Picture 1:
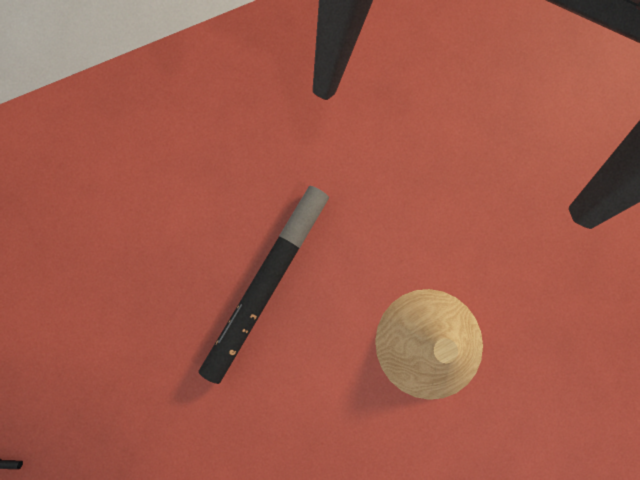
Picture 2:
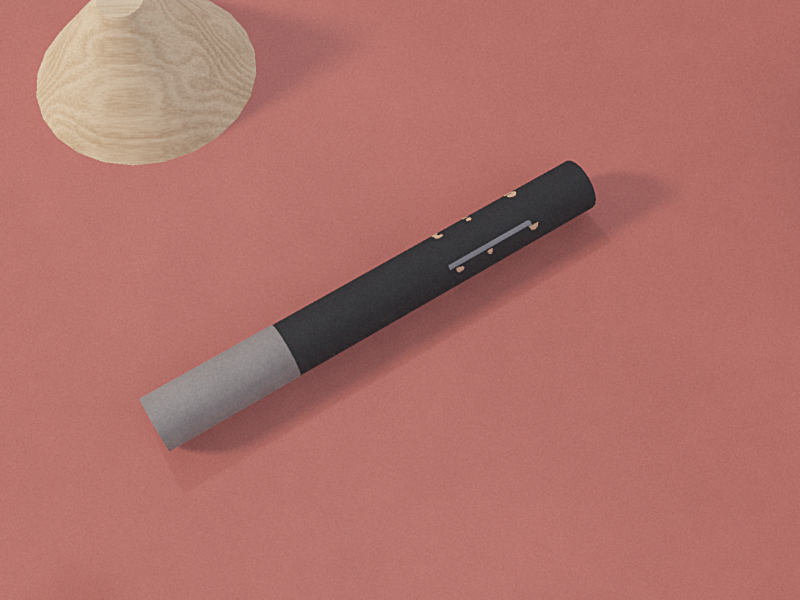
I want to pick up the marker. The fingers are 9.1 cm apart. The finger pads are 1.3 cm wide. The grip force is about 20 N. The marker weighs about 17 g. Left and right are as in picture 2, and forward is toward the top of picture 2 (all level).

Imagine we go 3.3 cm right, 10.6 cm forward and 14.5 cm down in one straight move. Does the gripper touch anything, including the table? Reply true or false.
true
